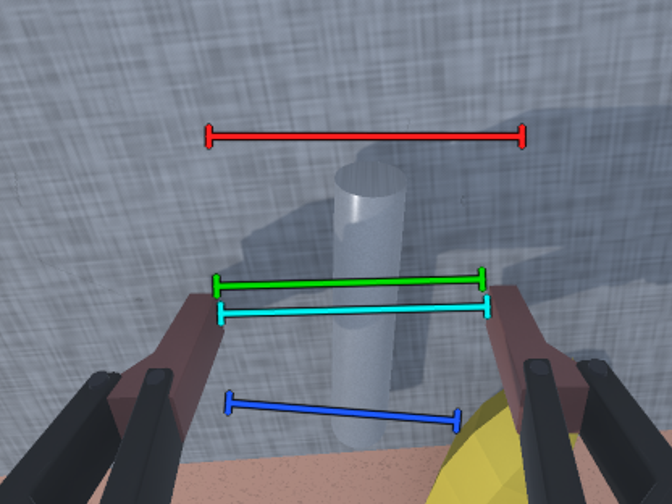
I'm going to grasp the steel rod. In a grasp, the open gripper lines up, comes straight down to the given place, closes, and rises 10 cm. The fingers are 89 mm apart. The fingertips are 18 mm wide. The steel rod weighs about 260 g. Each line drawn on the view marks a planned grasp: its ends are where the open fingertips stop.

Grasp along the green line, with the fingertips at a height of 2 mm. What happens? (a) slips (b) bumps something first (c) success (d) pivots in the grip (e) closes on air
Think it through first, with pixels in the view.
Open fingertips: [216, 286] and [482, 279]
Way in: clear.
The fingers overlap it by 18 mm from their tips.
Width at the pads: 19 mm
Once gripped, the pads press on it head-on.
Weight: about 260 g
Center of mass: [364, 314], 6 mm horizontally from the middle of where it's gripped
The pads can hold that.
Answer: c
